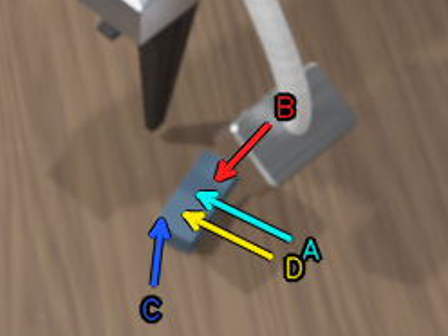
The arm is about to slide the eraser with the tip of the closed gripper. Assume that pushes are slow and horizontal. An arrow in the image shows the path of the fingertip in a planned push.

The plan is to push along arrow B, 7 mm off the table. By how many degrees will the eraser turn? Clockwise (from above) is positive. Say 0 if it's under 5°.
0
